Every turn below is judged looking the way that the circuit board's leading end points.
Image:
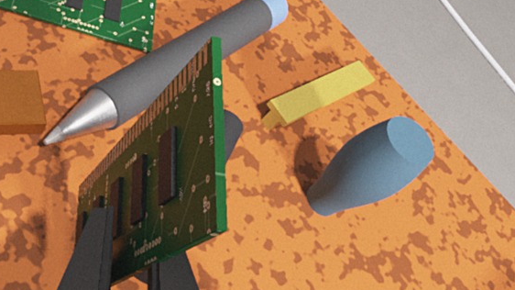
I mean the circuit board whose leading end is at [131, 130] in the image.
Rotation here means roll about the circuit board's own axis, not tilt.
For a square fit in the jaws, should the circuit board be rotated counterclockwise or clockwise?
Counterclockwise
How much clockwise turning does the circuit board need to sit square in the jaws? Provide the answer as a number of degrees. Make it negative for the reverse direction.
-19
